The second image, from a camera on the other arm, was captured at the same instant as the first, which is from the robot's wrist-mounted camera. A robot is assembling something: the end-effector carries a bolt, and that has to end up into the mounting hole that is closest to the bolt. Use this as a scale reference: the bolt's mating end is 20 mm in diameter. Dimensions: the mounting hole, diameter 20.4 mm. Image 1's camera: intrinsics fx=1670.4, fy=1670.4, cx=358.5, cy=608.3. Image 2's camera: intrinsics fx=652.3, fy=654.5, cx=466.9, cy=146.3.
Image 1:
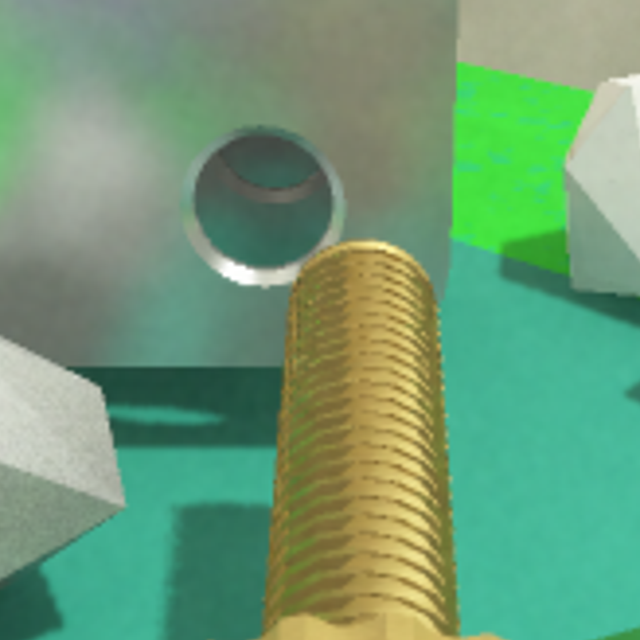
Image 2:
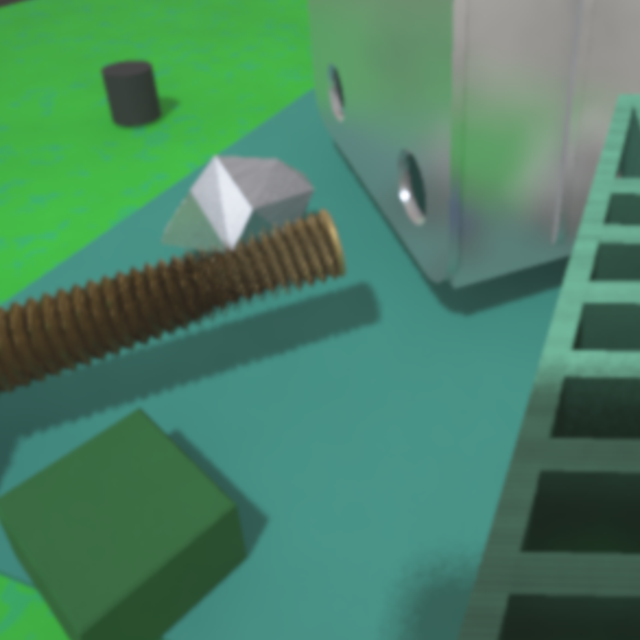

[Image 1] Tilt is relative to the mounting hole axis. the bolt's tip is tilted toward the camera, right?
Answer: yes
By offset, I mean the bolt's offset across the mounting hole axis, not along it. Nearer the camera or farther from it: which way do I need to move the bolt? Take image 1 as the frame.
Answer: Nearer the camera.
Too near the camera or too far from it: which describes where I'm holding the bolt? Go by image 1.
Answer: Too far from it.
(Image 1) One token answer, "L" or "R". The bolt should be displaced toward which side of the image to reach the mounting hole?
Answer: L
